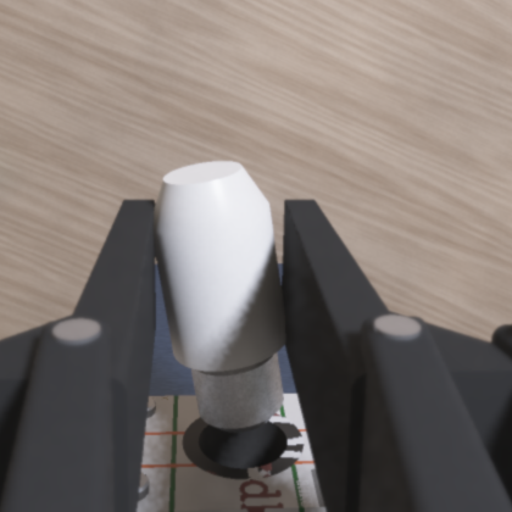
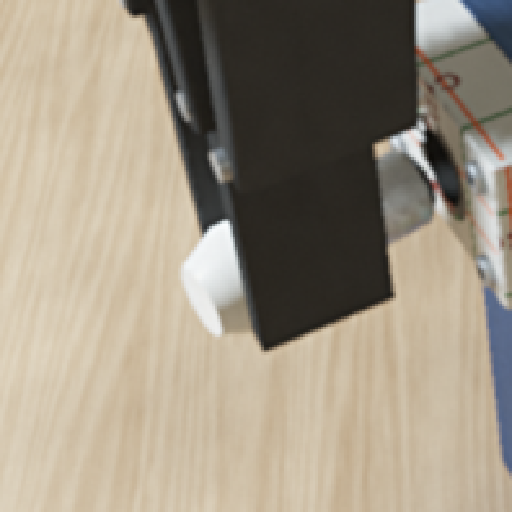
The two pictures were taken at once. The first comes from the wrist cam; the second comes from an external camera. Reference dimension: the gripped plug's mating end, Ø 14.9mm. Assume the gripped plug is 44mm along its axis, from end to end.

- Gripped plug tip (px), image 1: (243, 414)
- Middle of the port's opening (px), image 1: (243, 440)
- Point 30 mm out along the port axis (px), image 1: (246, 277)
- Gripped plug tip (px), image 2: (420, 180)
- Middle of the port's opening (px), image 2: (441, 167)
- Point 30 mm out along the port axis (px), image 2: (283, 228)
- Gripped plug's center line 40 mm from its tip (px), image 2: (221, 290)
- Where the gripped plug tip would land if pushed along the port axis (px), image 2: (441, 172)
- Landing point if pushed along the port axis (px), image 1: (242, 436)

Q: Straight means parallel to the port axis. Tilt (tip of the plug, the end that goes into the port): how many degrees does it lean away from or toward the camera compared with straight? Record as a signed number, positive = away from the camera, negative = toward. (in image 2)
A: 6.4°

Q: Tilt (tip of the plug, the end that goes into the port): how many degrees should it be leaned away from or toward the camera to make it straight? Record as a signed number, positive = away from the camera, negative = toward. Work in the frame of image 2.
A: -6.4°

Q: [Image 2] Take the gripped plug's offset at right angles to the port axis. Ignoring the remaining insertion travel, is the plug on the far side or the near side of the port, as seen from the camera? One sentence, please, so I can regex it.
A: It is on the far side.

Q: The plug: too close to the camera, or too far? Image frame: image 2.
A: Too far

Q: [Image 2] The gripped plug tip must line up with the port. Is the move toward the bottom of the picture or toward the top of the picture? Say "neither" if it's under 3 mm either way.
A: neither

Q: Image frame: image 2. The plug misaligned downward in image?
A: Yes

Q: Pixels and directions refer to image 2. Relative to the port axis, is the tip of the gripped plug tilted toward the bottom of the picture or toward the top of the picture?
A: Up
